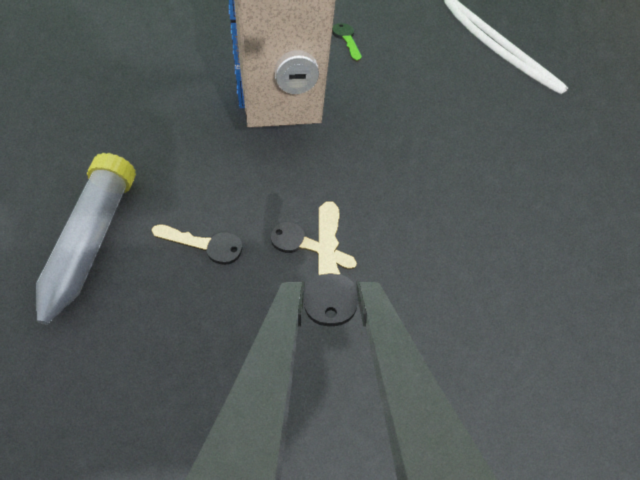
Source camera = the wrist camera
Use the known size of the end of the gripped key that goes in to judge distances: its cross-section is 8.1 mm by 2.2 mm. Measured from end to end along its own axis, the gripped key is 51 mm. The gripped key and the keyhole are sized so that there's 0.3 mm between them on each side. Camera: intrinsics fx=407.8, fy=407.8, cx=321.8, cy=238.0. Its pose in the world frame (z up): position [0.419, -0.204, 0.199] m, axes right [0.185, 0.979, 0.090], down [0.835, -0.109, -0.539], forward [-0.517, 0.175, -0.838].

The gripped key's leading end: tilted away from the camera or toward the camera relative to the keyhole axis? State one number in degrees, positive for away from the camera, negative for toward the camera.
+3
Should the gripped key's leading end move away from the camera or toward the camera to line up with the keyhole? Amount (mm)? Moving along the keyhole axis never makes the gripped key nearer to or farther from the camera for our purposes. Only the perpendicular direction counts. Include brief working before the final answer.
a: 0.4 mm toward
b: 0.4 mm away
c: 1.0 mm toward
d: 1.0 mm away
Leading end at (329, 203), keyhole at (297, 76)
Gap along the axis ≈ 82.8 mm
Pushed straight in, it lands at (297, 74)
Its miss has a component of 1.7 px toward the camera
Scale that way ≈ 1.69 px/mm
Offset = 1.7 / 1.69 = 1.0 mm
Answer: d
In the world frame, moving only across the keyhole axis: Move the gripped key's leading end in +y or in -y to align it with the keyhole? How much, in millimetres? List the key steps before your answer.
Move right ≈ -0.3 mm, along [0.00, 0.97, 0.25]
Move away from the camera ≈ 1.0 mm, along [0.00, 0.25, -0.97]
y: -0.3 × 0.97 + 1.0 × 0.25 = 0.0 mm
Answer: 0.0 mm
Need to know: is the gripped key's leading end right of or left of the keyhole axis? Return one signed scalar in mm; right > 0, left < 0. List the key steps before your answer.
Leading end at (329, 203), keyhole at (297, 76)
Gap along the axis ≈ 82.8 mm
Pushed straight in, it lands at (297, 74)
Its miss has a component of 0.6 px right
Scale that way ≈ 1.96 px/mm
Offset = 0.6 / 1.96 = 0.3 mm
Answer: +0.3
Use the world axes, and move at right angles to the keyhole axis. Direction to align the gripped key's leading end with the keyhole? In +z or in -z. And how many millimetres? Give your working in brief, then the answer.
Move right ≈ -0.3 mm, along [0.00, 0.97, 0.25]
Move away from the camera ≈ 1.0 mm, along [0.00, 0.25, -0.97]
z: -0.3 × 0.25 + 1.0 × -0.97 = -1.0 mm
Answer: -z, 1.0 mm
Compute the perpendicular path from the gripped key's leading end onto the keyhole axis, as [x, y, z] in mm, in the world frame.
[0.0, -0.1, -1.1]
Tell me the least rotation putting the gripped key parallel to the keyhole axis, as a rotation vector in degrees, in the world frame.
[0, 0, 11]
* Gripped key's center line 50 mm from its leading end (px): (330, 321)
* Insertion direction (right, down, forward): [-0.19, -0.84, 0.52]
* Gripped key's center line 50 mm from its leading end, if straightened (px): (358, 319)
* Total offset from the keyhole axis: 1.1 mm
